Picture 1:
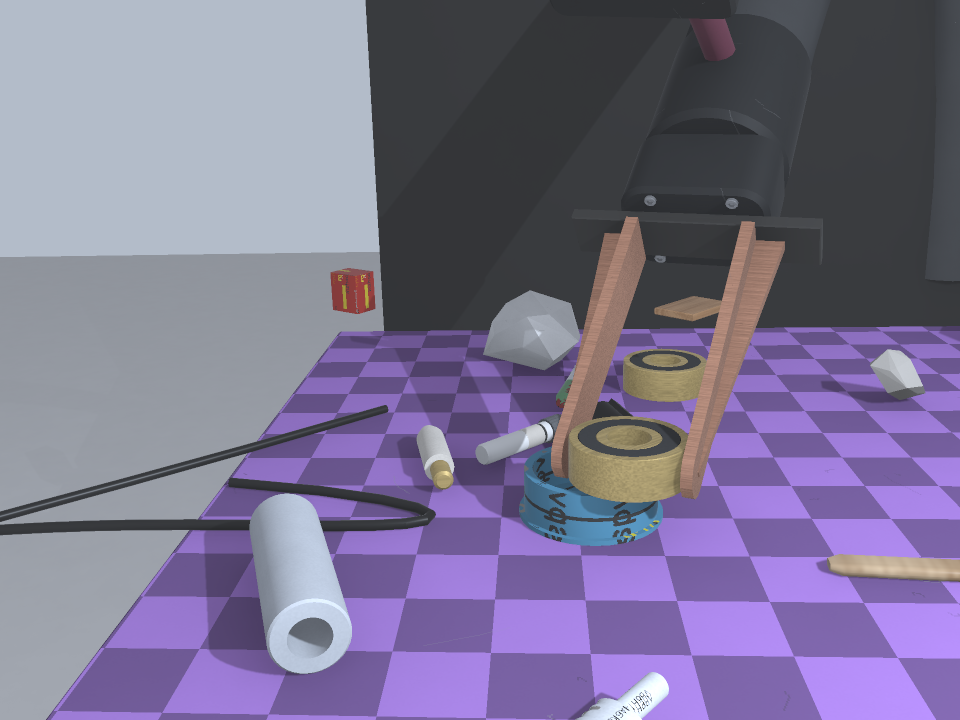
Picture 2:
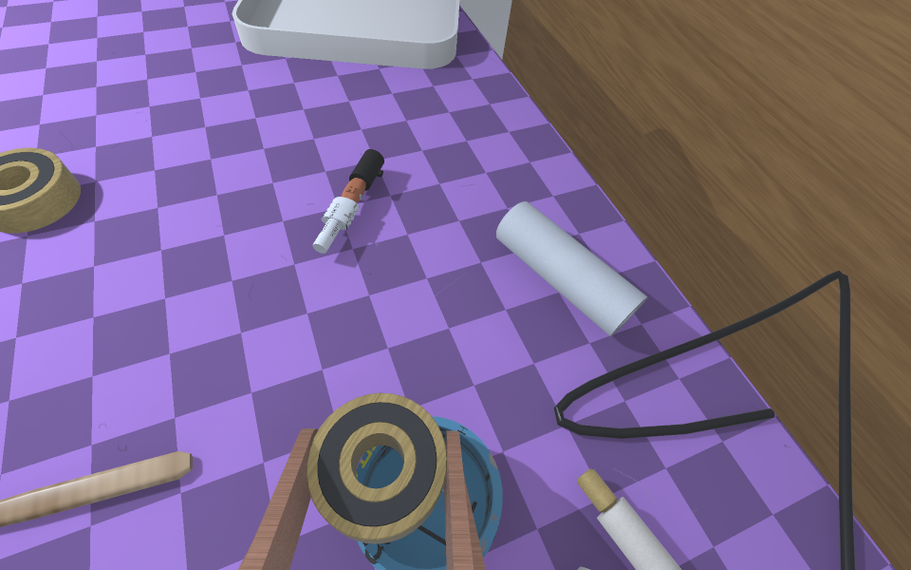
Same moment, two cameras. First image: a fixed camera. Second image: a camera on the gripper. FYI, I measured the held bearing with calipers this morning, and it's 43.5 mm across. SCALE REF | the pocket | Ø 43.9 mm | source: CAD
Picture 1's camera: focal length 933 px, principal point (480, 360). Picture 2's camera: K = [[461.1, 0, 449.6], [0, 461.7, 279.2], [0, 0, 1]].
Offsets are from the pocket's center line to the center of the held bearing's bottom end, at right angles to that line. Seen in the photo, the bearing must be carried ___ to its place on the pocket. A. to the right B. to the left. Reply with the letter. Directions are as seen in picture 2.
A
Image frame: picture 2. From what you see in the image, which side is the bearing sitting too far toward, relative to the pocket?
The left
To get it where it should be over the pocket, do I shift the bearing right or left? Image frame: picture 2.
right
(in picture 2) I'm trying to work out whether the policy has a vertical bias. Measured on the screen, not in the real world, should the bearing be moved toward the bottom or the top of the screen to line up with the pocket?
Bottom
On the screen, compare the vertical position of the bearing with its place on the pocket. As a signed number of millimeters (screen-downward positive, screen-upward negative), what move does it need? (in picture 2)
+6 mm
